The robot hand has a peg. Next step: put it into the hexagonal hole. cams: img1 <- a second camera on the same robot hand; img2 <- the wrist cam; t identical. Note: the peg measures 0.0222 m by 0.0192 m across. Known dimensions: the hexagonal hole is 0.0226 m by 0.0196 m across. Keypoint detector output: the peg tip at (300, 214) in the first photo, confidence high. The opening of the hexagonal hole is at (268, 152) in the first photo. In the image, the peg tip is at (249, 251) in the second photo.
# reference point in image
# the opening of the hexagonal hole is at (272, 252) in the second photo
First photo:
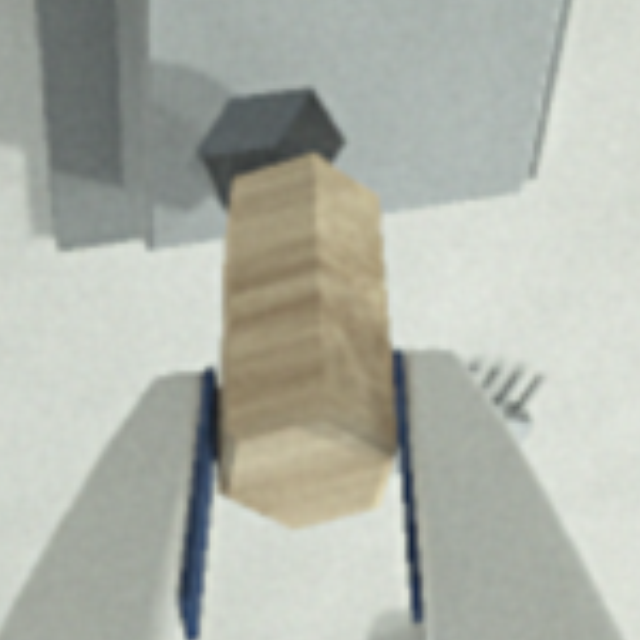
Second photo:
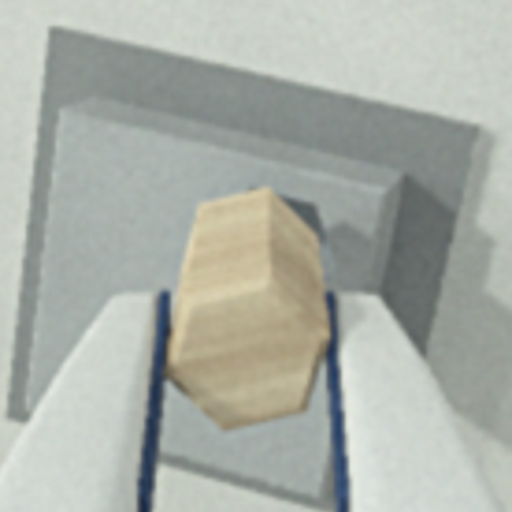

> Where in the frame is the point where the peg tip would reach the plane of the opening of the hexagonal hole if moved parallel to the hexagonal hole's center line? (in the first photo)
(277, 167)
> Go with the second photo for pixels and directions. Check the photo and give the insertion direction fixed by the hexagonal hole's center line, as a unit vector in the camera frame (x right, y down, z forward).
[0.26, -0.31, 0.91]
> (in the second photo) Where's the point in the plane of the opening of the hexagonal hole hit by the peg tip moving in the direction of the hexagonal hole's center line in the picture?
(267, 235)
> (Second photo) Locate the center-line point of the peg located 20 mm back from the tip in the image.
(248, 291)
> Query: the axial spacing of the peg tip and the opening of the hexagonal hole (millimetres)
11
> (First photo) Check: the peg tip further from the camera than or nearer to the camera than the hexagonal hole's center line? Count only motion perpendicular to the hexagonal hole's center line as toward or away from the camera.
further
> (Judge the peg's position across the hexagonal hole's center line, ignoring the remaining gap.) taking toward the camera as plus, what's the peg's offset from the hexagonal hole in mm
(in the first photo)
-3 mm
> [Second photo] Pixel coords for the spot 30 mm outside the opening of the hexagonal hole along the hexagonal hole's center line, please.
(216, 302)
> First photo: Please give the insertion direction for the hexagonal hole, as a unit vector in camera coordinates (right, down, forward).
[-0.32, -0.70, 0.63]
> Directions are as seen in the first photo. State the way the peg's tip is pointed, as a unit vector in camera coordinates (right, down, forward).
[-0.04, -0.73, 0.68]
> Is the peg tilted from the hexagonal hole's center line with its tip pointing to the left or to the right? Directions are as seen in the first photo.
right
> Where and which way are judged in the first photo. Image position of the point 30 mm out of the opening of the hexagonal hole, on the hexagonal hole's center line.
(338, 296)
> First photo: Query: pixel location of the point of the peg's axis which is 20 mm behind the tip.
(303, 317)
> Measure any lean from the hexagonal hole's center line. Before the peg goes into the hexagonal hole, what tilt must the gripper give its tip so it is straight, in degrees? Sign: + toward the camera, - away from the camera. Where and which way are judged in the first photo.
+6.0°
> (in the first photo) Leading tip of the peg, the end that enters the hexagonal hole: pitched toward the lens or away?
Away
